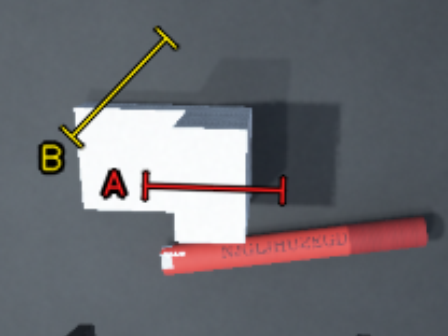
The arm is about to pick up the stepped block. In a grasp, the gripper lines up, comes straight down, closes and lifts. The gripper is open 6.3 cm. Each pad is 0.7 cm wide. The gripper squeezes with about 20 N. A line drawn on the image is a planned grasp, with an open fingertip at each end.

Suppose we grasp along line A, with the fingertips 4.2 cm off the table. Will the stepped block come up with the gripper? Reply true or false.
true
